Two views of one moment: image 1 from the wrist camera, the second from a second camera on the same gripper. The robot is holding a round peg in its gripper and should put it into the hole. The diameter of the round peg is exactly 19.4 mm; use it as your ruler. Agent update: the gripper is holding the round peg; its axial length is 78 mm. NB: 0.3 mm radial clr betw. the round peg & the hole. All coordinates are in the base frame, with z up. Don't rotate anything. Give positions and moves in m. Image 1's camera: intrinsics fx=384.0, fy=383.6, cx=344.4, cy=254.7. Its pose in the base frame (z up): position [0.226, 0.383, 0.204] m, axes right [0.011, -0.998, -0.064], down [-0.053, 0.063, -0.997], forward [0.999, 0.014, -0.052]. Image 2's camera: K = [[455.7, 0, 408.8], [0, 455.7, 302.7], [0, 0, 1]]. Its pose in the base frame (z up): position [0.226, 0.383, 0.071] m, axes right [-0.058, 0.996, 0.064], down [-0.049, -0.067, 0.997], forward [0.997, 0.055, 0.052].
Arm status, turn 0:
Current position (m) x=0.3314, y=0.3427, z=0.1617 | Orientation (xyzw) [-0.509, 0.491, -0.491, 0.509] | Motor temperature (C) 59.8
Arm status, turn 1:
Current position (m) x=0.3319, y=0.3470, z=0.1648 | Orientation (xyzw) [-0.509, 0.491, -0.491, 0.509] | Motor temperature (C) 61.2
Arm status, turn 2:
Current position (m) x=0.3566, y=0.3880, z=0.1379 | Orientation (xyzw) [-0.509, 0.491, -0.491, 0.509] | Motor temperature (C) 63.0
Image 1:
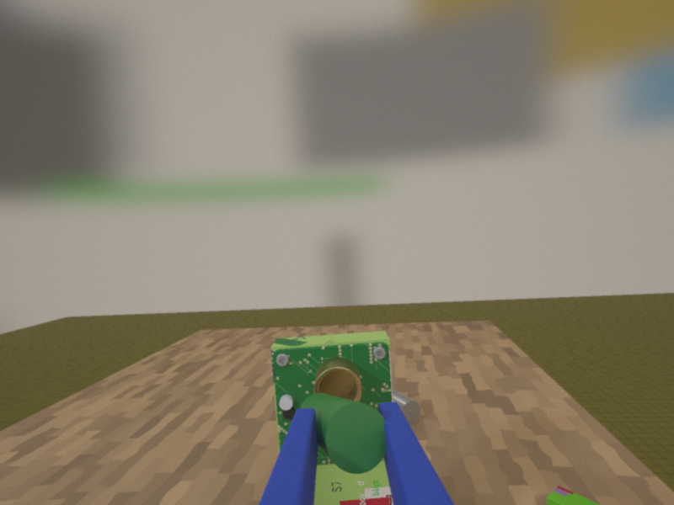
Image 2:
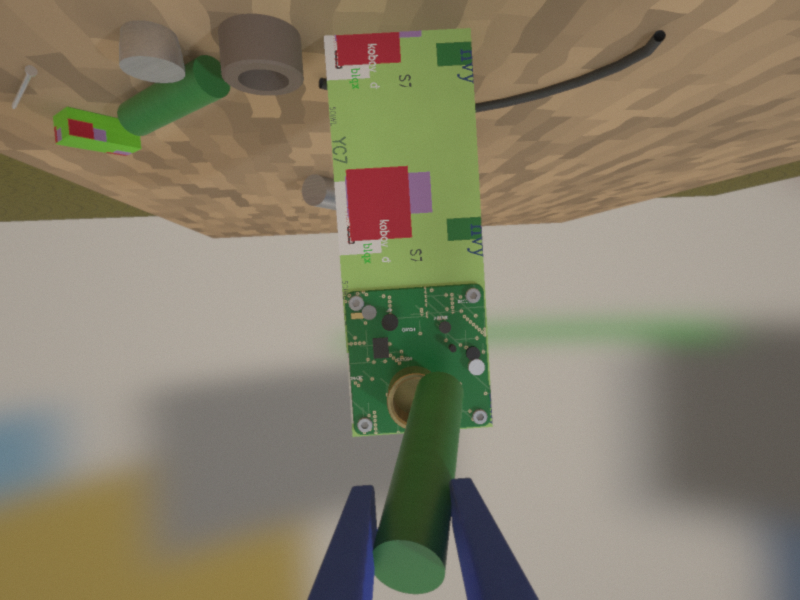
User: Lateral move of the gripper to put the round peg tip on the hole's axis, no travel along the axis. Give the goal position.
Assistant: x=0.3569, y=0.3782, z=0.1443
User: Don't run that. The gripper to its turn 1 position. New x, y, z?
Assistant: x=0.3319, y=0.3470, z=0.1648
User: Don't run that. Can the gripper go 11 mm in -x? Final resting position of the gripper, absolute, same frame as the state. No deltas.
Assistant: x=0.3456, y=0.3880, z=0.1379
